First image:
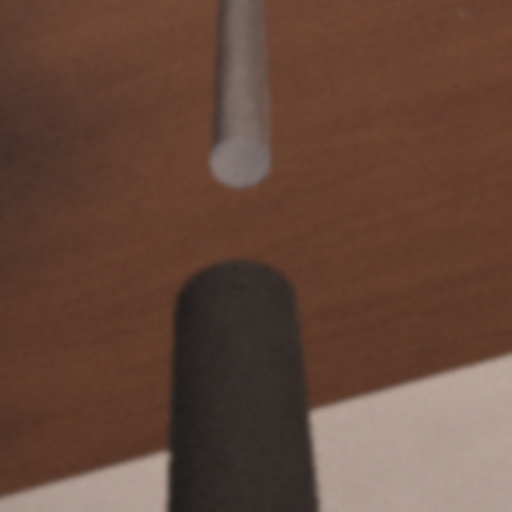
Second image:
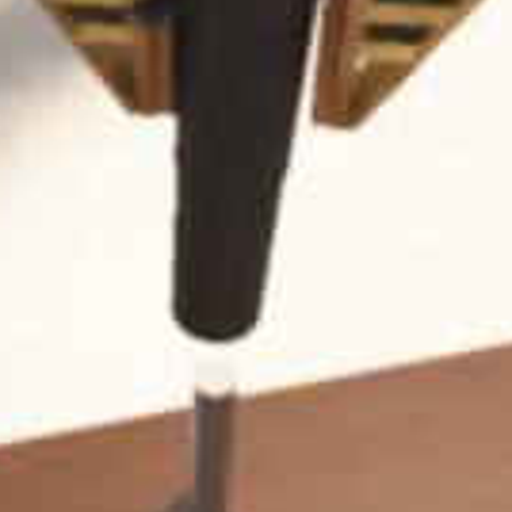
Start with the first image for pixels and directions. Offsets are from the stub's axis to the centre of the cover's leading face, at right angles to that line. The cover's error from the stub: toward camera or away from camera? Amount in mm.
Away from camera, 1.8 mm.
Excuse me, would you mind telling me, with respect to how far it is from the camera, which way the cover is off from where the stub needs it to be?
Too far from the camera
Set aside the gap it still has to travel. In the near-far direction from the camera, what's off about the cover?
It's too far from the camera.
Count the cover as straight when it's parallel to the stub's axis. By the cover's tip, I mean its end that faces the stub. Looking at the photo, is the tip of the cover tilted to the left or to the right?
To the left.
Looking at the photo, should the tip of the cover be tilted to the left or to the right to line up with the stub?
To the right.
